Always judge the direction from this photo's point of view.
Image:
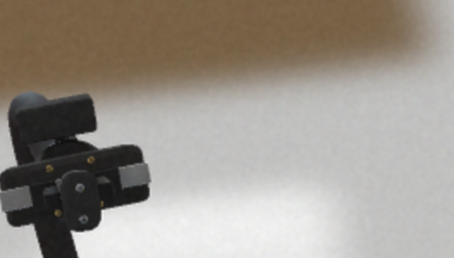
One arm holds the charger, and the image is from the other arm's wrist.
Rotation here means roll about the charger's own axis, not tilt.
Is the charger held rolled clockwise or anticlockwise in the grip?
Clockwise
